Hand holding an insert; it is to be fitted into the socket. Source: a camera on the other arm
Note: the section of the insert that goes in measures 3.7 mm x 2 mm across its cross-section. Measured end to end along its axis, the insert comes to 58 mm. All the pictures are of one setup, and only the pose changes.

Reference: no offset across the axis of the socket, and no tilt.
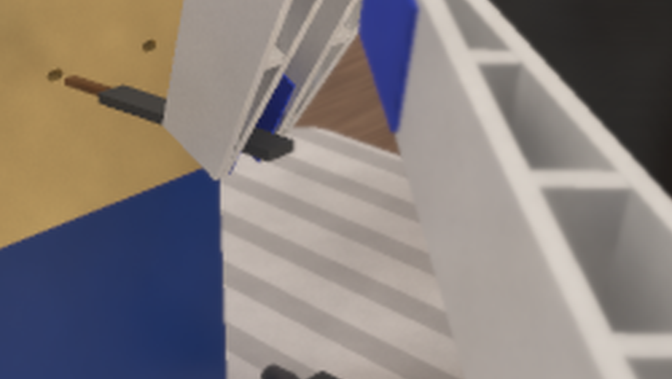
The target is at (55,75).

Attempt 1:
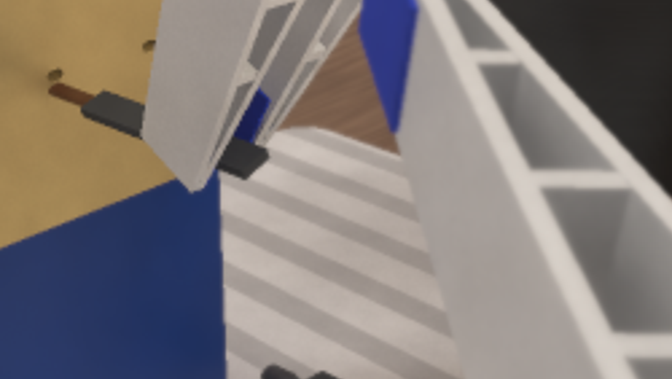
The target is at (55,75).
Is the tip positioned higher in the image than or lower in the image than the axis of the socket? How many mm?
2.7 mm lower

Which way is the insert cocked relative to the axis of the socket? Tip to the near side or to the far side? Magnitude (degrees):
1 deg to the far side
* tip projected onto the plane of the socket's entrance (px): (52,88)

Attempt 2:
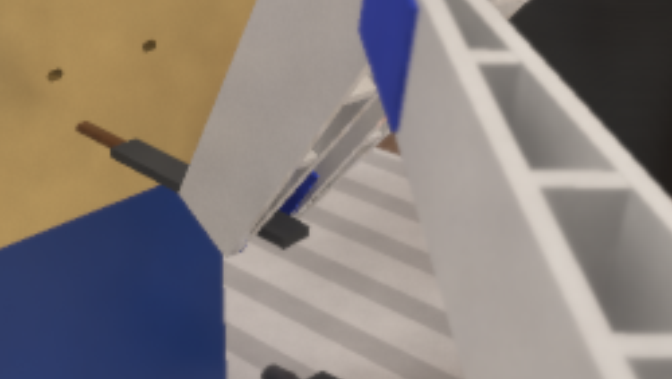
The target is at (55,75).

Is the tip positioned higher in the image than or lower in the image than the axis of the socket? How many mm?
8.1 mm lower

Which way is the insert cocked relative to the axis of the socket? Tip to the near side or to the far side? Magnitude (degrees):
4 deg to the near side
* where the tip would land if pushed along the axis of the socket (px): (59,117)

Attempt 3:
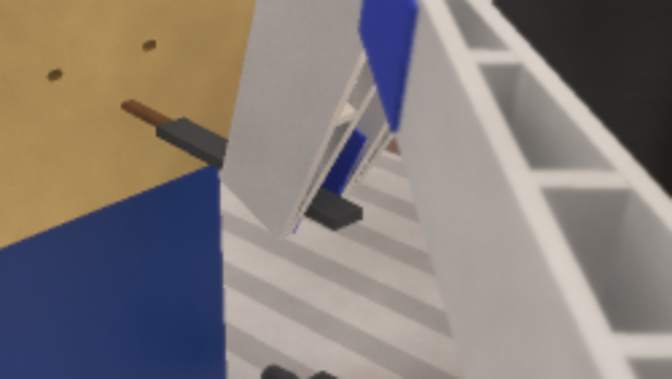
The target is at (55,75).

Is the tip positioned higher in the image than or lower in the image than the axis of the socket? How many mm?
0.9 mm lower

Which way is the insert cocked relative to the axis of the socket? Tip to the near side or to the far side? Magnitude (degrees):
0 deg
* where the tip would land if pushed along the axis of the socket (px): (55,80)

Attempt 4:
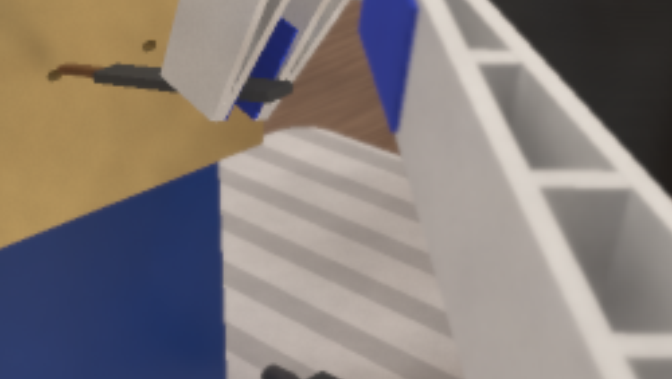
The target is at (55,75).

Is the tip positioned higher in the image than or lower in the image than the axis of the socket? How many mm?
1.9 mm higher
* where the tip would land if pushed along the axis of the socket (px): (54,65)

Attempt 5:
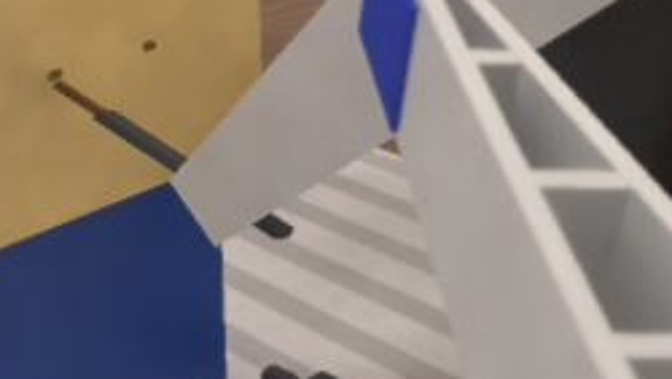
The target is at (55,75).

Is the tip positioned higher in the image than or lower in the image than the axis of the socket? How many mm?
1.7 mm lower

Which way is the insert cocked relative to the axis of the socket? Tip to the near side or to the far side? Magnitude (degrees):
17 deg to the near side
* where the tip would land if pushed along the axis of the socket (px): (56,84)

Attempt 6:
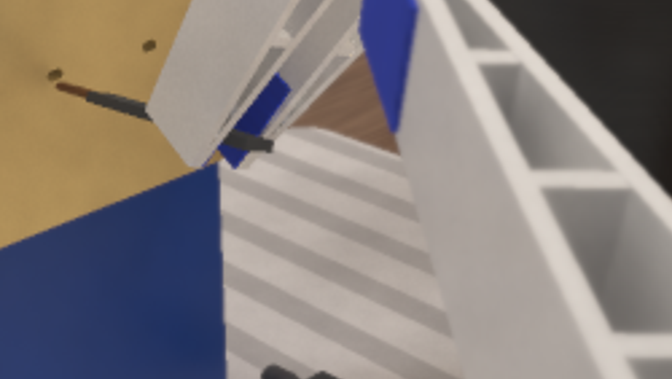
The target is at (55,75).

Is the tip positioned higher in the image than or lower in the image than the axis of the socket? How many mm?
1.7 mm lower

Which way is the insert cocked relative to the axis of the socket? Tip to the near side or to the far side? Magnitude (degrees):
3 deg to the far side
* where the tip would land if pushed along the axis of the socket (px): (54,83)
